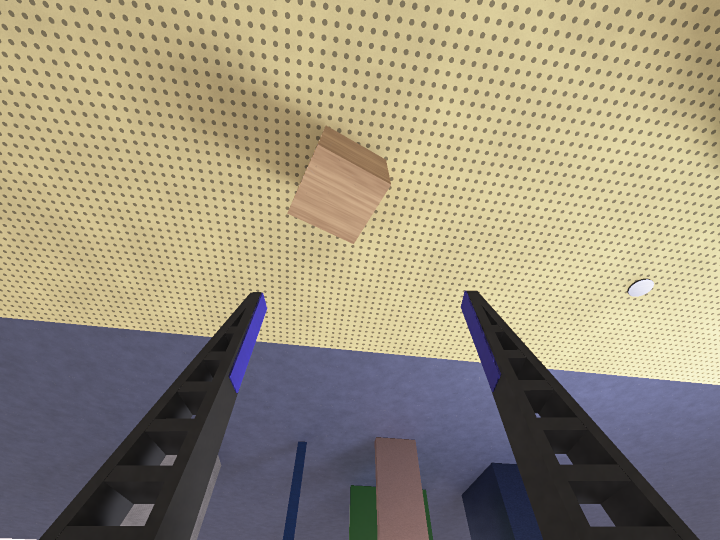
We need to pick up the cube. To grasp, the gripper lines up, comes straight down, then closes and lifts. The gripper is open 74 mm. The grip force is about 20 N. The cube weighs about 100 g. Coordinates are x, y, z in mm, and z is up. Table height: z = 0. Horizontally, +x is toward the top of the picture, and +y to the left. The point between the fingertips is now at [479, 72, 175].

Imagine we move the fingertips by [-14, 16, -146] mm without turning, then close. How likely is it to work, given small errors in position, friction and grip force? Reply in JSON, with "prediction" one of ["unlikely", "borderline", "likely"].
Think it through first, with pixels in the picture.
Open fingertips: [294, 187] and [389, 186]
Their height above the table: 29 mm
Way in: clear.
The fingers overlap it by 26 mm from their tips.
Width at the pads: 66 mm
Once gripped, the pads press on it about 25° from head-on.
Weight: about 100 g
Center of mass: [339, 184], 1 mm horizontally from the middle of where it's gripped
The pads can hold that.
Answer: {"prediction": "likely"}
